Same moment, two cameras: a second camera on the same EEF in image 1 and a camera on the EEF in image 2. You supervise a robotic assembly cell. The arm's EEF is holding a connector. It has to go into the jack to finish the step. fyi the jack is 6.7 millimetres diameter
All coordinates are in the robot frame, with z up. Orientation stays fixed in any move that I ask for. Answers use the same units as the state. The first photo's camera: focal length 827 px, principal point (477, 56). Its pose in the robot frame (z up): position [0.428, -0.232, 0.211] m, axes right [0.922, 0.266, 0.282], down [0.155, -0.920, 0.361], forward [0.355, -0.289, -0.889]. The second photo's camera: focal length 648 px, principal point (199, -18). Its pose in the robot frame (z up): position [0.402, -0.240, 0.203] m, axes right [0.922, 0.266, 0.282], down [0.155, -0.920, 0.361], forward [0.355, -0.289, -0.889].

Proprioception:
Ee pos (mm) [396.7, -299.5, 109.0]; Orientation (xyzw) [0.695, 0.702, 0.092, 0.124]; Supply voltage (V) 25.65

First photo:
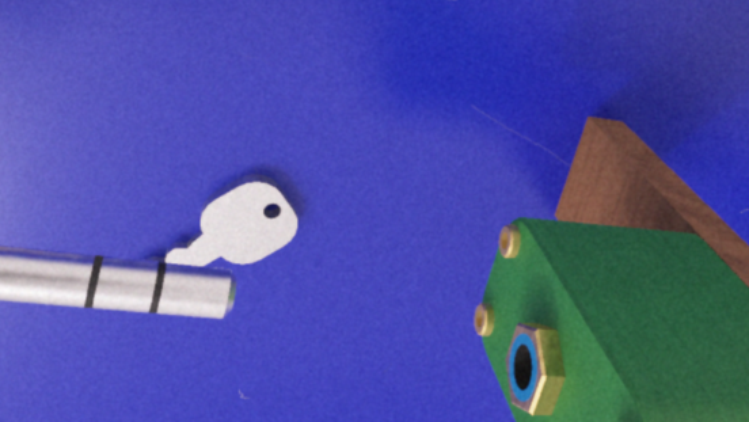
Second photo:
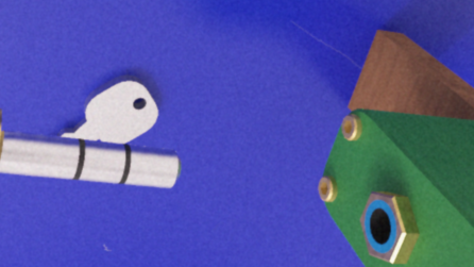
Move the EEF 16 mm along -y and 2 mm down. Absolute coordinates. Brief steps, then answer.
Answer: Now at [396.7, -299.5, 109.0]
Move by [0.0, -16.0, -2.0]
x: 396.7 + 0.0 = 396.7
y: -299.5 - 16.0 = -315.5
z: 109.0 - 2.0 = 107.0
So: [396.7, -315.5, 107.0]
